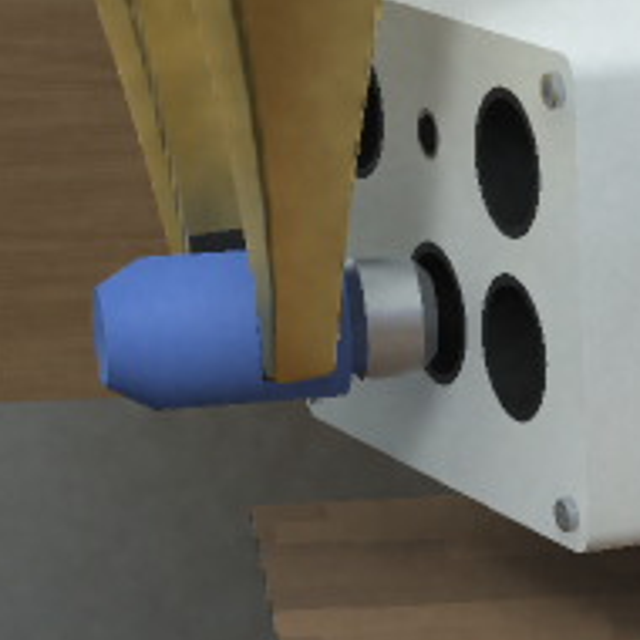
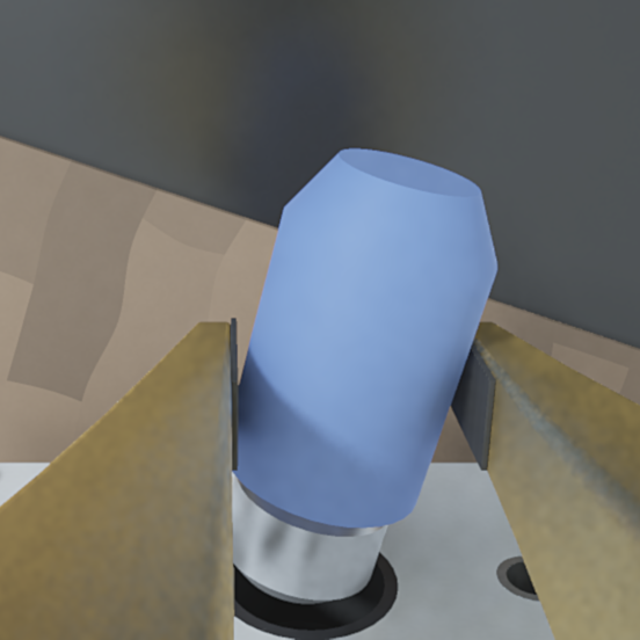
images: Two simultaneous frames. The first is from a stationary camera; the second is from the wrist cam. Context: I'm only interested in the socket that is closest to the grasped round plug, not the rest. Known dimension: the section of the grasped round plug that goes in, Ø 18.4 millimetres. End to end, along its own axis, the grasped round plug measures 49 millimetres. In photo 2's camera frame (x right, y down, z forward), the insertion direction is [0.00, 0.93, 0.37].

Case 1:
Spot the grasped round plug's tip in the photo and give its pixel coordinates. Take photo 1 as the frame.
(429, 314)
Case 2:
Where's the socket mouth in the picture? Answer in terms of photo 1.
(435, 313)
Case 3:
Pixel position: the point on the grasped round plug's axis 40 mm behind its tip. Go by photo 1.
(164, 333)
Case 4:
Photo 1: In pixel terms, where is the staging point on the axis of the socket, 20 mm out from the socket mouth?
(313, 327)
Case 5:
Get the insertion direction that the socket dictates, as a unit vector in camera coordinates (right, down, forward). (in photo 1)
[0.84, -0.17, 0.52]
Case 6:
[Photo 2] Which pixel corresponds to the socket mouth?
(305, 578)
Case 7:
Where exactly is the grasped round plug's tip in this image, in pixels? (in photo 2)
(290, 567)
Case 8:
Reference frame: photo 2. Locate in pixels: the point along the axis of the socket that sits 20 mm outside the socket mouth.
(310, 431)
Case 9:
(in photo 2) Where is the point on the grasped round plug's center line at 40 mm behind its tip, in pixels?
(383, 258)
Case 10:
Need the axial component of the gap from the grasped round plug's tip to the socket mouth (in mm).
2 mm
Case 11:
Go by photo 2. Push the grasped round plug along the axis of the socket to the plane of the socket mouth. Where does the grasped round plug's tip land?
(289, 580)
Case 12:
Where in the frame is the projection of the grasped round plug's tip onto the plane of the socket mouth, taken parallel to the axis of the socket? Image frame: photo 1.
(440, 312)
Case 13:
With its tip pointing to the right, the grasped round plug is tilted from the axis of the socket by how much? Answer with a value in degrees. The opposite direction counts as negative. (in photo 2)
-12.8
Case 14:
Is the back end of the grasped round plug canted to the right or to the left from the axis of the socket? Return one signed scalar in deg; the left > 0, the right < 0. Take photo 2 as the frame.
-12.8
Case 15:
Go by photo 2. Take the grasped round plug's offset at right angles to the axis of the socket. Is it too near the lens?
Yes
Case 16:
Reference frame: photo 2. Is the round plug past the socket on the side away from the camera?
No
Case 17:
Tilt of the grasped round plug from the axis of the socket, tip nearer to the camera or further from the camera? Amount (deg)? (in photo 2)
nearer, 1.4°
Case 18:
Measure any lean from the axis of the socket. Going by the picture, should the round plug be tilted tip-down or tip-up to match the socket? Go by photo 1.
tip-up
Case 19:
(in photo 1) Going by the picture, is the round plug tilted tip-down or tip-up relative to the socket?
tip-down
